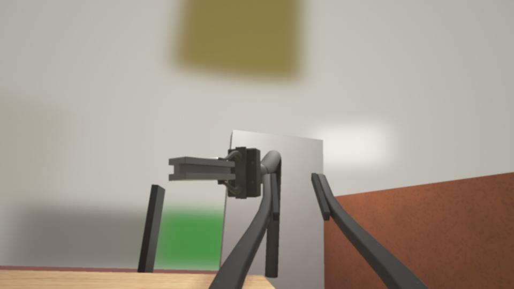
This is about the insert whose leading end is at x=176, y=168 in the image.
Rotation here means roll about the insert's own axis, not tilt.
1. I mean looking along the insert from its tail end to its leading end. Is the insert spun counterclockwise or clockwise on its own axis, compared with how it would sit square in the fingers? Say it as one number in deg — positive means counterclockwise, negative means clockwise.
-3
